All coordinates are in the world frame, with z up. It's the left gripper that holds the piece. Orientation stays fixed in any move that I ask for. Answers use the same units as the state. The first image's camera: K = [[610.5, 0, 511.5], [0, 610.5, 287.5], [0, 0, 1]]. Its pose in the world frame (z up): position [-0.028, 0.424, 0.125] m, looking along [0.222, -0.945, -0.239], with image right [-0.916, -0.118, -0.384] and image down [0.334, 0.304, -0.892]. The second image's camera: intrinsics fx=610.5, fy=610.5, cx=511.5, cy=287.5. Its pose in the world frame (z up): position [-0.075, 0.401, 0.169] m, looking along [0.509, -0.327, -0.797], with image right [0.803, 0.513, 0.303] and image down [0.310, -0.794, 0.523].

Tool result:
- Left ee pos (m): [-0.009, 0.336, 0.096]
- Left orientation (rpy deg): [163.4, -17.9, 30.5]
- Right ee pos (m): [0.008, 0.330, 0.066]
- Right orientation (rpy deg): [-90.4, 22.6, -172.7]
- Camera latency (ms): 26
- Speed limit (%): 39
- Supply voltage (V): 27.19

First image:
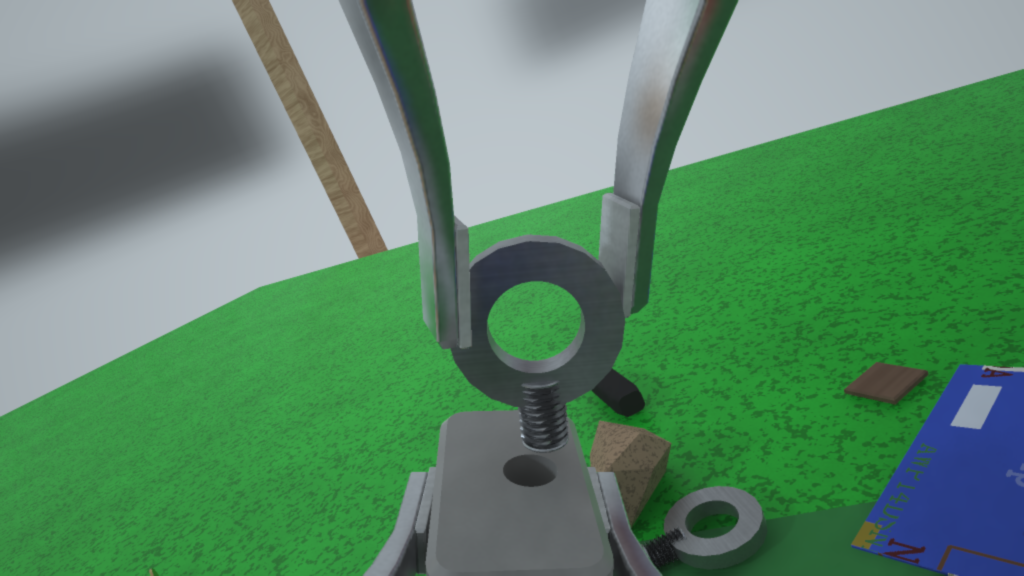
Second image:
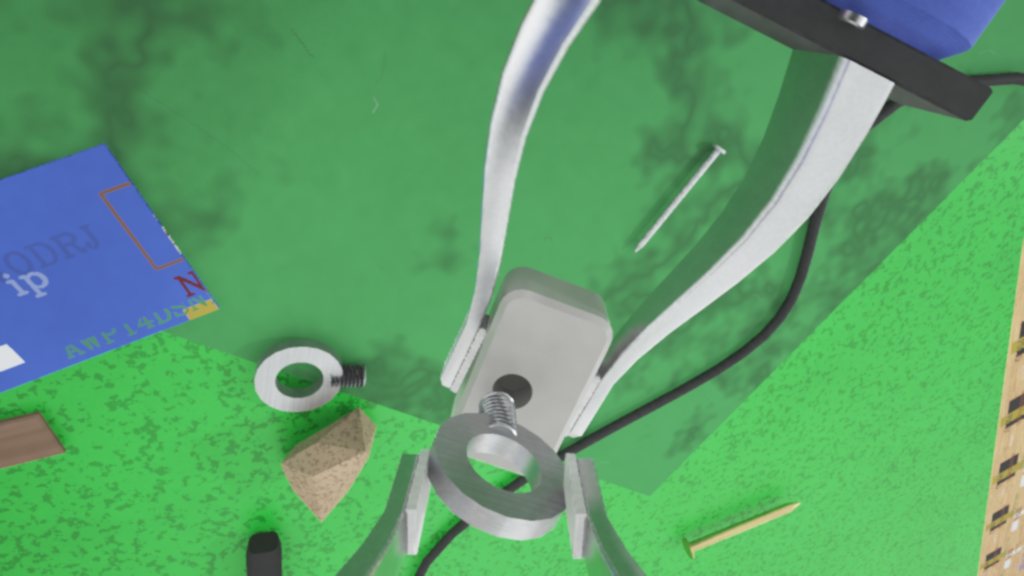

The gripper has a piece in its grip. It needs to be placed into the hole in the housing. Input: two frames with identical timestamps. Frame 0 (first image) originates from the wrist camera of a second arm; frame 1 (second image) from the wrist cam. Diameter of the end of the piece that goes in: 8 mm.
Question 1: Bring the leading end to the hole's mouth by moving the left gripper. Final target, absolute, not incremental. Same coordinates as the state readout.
[-0.005, 0.339, 0.093]
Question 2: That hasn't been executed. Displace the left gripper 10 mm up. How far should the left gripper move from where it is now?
[0.000, 0.000, 0.010]
